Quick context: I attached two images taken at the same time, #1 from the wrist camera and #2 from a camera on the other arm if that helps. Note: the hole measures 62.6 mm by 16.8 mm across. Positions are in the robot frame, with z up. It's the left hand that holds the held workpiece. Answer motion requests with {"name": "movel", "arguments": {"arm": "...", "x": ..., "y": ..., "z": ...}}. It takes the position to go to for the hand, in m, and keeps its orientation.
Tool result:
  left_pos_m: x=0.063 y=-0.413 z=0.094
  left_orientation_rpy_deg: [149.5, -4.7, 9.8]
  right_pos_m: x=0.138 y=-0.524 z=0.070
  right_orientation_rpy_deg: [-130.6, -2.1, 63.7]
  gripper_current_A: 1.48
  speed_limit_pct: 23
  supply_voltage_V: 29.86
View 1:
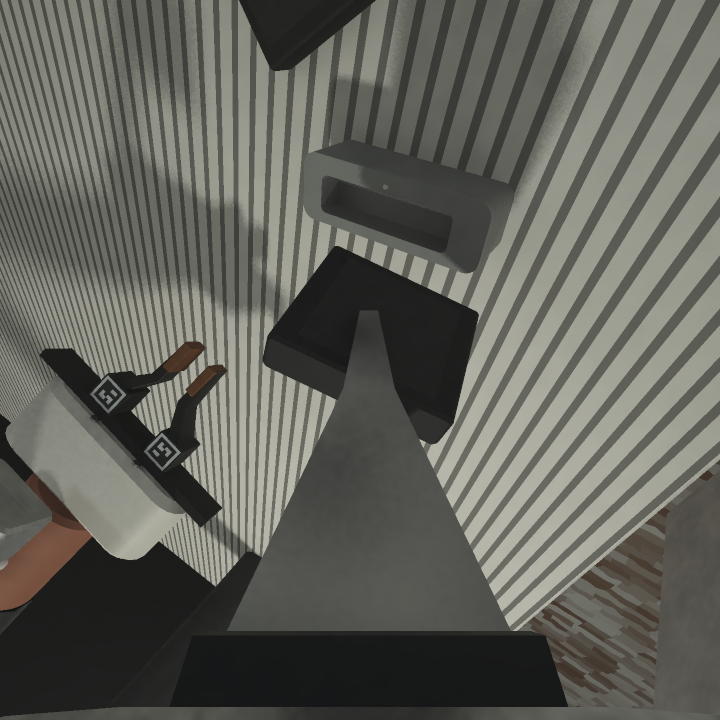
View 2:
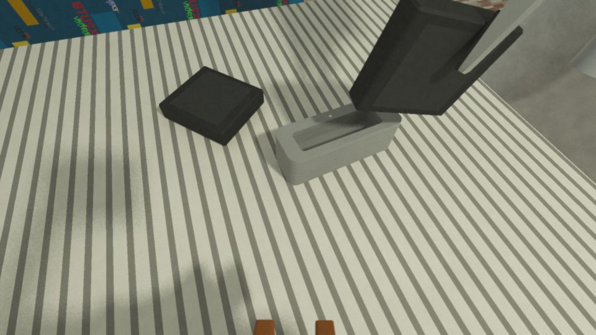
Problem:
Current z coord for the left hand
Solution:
0.094
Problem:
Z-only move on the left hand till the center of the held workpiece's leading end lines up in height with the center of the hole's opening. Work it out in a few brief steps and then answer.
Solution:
Now at x=0.063 y=-0.413 z=0.094
Move by x=0.000 y=0.000 z=-0.025
x: 0.063 + 0.000 = 0.063
y: -0.413 + 0.000 = -0.413
z: 0.094 - 0.025 = 0.069
Answer: {"name": "movel", "arguments": {"arm": "left", "x": 0.063, "y": -0.413, "z": 0.069}}
